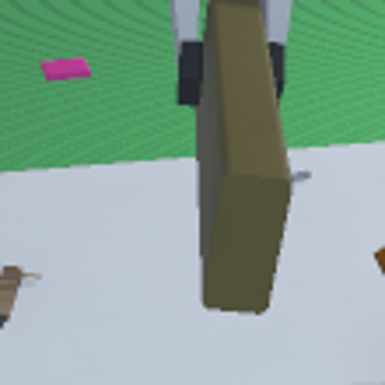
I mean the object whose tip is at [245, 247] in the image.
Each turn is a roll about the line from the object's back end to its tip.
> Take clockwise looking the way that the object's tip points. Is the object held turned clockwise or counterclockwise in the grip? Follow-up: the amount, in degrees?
Counterclockwise, 4.3 deg
